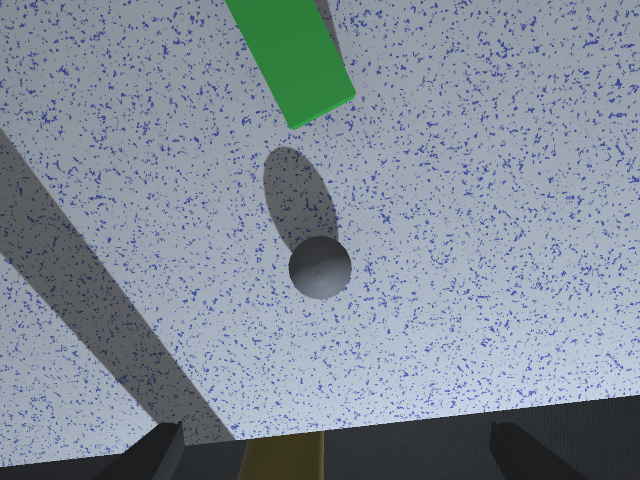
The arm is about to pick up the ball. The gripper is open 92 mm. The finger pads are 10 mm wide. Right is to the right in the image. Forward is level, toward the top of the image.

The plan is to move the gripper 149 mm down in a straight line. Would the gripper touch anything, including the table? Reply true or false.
false
